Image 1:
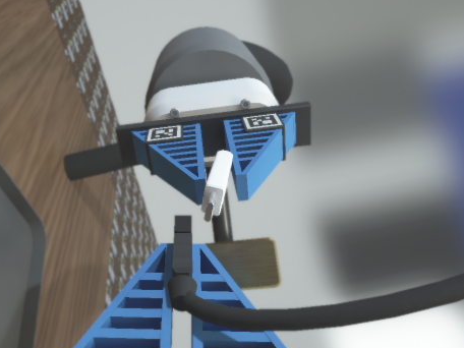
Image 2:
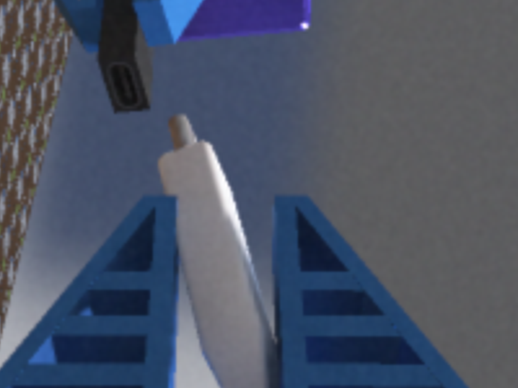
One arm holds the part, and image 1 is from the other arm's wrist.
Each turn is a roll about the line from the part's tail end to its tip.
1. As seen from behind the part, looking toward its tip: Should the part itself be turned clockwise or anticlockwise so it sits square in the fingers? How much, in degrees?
15° clockwise
